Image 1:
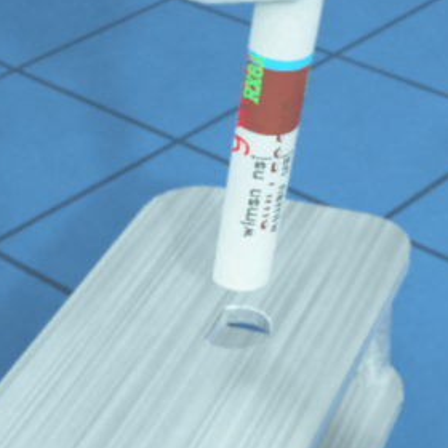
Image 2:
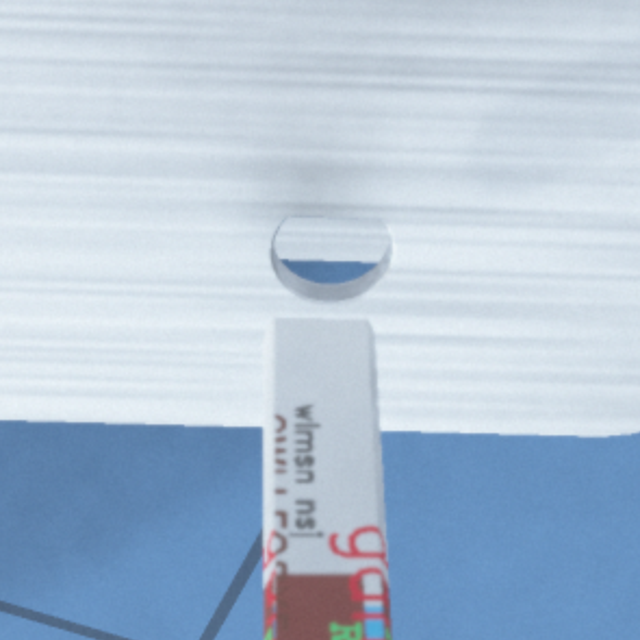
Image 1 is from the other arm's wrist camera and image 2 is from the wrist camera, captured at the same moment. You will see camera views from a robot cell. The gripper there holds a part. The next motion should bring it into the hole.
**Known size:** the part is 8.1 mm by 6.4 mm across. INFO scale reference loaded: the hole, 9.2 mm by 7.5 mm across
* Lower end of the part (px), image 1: [237, 271]
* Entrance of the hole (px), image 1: [236, 326]
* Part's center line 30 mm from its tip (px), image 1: [274, 62]
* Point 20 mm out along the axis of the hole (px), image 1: [229, 196]
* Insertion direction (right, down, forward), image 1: [0.01, 0.75, 0.66]
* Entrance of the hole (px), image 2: [332, 252]
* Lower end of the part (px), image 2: [319, 338]
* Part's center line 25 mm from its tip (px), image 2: [327, 620]
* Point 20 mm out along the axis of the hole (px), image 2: [345, 409]
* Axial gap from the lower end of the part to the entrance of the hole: 9.9 mm
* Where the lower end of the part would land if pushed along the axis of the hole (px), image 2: [314, 265]
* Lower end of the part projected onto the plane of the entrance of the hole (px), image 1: [240, 334]
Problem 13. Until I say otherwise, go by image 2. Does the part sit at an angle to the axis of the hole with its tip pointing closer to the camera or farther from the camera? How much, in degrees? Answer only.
Closer, 10.6°
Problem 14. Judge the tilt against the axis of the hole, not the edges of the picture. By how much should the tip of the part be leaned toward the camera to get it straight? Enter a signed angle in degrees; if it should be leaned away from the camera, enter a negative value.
-10.6°
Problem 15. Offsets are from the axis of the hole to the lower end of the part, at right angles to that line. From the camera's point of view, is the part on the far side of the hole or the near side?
The far side
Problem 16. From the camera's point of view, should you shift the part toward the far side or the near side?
The near side
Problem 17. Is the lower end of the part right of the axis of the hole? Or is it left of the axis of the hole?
Left
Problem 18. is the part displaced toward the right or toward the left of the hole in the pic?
toward the left
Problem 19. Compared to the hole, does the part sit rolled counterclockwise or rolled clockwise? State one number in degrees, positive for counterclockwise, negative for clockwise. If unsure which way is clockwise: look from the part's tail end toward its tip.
+2.4
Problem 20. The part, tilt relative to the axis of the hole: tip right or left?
Right
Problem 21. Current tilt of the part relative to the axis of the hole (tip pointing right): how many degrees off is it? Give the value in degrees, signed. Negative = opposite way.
+1.7
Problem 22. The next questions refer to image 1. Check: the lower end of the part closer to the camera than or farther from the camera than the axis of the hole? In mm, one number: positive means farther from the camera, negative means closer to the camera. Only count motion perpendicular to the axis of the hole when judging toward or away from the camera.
-1.7
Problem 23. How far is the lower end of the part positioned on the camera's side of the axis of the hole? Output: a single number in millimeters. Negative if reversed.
+1.7
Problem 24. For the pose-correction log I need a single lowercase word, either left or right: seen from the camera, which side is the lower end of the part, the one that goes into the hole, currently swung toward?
left
